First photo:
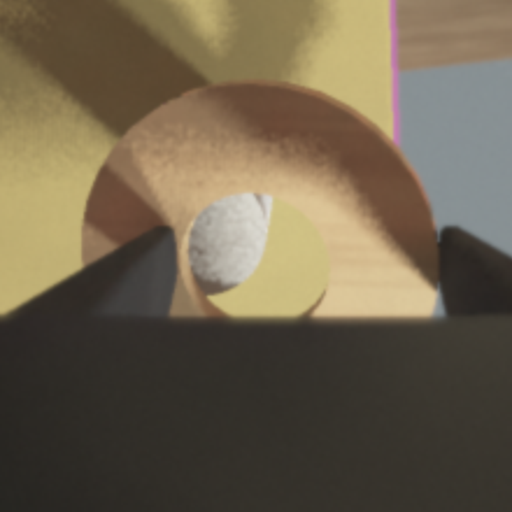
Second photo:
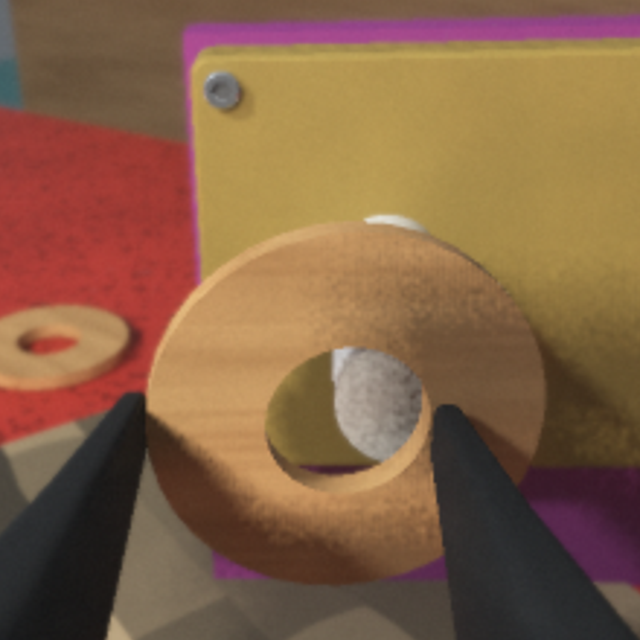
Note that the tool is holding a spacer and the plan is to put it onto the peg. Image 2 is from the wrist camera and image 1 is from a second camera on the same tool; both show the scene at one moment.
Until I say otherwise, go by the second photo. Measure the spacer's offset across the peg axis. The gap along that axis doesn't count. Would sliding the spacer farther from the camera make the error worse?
No
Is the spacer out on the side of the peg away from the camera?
No
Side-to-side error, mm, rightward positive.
-9.0 mm
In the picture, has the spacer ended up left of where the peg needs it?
Yes
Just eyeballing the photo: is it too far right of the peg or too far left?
It's too far left.
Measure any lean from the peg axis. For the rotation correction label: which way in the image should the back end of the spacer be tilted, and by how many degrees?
Left, 8°
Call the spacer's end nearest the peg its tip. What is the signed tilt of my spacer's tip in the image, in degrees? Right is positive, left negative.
-8°
